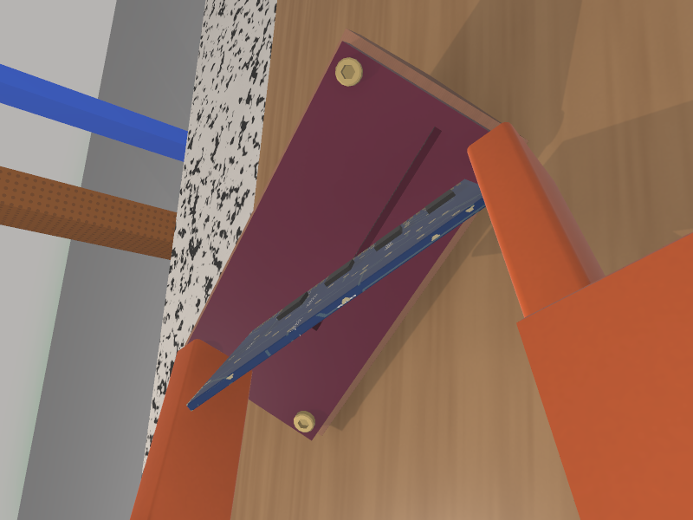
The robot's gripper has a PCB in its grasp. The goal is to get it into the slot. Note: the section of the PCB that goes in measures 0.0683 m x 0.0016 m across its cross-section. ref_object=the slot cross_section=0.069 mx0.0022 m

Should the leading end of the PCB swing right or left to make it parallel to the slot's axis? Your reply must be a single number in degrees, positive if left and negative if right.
-7

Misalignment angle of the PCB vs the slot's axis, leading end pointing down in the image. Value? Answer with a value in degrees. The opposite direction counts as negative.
+7

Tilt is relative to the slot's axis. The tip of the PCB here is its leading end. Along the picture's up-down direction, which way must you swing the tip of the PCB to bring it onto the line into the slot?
Upward

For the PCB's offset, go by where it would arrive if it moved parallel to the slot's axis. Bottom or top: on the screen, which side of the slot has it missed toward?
bottom

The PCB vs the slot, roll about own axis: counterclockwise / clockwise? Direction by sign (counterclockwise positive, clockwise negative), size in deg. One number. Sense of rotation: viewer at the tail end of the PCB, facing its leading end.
-22
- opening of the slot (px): (370, 237)
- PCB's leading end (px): (355, 260)
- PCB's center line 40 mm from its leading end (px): (334, 301)
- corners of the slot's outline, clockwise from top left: (432, 128), (440, 133), (317, 329), (311, 325)
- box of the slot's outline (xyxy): [311, 128, 440, 329]
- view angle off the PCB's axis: 12 degrees
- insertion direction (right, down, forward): [0.23, -0.30, 0.93]

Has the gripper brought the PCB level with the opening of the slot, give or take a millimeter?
no
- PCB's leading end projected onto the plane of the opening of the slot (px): (365, 246)
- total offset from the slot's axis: 3.1 mm
